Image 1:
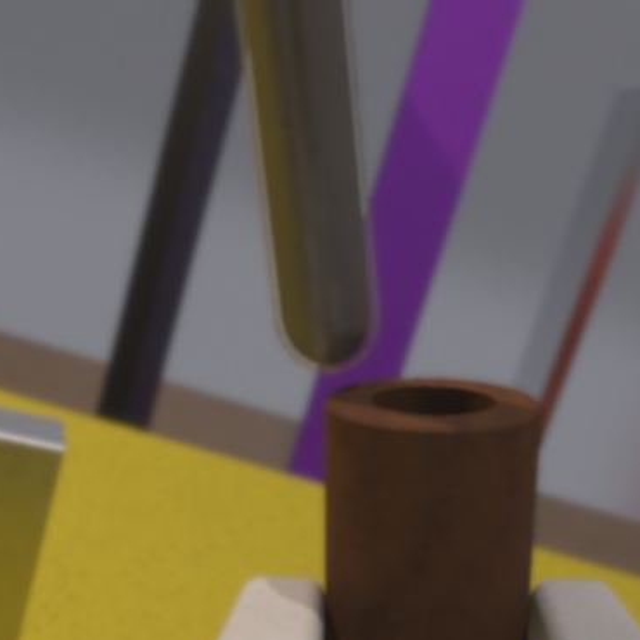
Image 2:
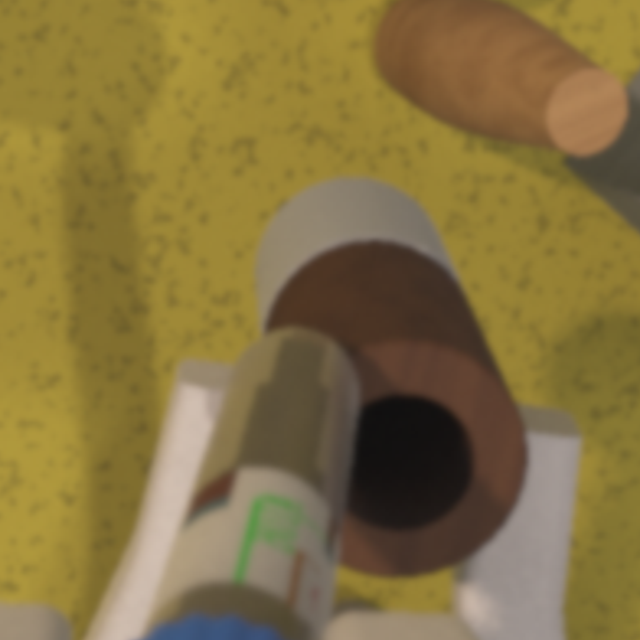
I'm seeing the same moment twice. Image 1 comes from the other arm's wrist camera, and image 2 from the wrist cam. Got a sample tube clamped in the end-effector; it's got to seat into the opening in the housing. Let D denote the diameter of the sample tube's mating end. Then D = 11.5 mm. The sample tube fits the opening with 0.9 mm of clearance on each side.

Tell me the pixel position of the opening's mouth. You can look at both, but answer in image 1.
(433, 400)

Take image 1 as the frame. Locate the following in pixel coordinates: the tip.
(331, 369)

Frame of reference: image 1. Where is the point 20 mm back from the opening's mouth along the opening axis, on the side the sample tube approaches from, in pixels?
(439, 205)

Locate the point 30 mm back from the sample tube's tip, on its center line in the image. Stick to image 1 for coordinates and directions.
(302, 83)

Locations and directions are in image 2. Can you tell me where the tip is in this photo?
(297, 376)

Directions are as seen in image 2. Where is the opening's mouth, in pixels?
(401, 463)

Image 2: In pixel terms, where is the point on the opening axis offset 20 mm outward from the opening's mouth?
(422, 540)

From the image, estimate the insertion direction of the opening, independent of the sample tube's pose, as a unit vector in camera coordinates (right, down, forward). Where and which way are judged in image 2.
[0.05, -0.36, 0.93]

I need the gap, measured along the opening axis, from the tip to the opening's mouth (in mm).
2 mm

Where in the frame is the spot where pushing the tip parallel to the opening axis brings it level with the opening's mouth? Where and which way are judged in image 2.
(296, 371)

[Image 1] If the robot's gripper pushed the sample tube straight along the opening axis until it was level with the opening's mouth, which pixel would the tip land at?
(331, 383)

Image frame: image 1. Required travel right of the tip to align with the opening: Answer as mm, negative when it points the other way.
11

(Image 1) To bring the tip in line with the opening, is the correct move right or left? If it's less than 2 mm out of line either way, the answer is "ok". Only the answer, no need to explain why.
right

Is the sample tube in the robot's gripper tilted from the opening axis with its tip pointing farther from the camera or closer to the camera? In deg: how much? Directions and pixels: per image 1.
0 degrees

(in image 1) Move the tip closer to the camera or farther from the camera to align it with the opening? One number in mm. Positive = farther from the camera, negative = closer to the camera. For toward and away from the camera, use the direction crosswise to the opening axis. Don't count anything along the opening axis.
-7

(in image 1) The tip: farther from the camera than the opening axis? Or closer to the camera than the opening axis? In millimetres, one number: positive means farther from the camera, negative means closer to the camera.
7

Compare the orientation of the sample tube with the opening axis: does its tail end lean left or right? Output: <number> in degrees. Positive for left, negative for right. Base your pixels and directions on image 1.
6

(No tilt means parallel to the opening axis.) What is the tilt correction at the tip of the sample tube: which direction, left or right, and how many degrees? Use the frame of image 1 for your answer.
Left, 6°

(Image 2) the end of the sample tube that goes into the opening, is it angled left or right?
right

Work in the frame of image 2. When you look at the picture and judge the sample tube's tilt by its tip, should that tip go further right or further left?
The tip should go further left.

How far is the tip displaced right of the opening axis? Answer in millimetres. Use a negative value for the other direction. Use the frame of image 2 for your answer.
-8
